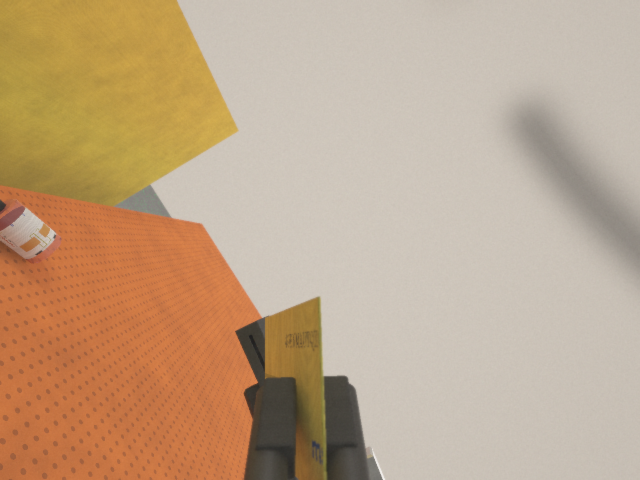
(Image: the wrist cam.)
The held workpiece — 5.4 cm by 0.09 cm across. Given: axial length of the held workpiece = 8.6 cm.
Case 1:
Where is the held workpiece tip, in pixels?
(265,376)

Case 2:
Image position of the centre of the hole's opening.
(273,387)

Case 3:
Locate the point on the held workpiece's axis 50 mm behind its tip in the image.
(291,385)

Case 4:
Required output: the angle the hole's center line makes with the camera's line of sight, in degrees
15 degrees

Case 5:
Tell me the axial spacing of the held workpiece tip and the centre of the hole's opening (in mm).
6.2 mm

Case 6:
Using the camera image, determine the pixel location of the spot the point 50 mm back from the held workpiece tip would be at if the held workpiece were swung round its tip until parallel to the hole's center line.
(241,407)

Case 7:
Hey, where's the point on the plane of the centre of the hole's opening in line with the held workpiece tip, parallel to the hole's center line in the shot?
(267,373)

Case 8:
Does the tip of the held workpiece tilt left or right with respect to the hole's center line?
left

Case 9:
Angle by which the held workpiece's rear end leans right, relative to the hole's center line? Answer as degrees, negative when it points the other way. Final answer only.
+19

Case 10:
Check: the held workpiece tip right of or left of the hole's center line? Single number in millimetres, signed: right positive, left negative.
-3.0

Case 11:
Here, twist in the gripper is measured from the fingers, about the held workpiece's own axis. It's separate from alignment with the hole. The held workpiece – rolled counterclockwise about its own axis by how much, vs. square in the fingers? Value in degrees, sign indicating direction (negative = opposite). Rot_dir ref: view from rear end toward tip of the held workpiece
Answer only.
+1

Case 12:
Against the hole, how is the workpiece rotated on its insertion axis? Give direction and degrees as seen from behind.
Clockwise 25°

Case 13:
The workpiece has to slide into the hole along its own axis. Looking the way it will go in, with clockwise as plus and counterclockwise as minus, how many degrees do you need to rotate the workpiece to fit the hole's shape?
-25°

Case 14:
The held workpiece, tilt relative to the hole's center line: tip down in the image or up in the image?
down

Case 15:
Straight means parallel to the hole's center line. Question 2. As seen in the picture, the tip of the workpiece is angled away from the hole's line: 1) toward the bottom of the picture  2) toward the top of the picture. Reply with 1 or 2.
1

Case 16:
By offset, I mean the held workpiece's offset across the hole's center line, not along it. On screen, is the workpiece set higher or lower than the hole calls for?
higher

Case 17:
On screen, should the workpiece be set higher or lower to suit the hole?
lower

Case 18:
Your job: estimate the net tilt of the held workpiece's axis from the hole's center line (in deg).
21 degrees
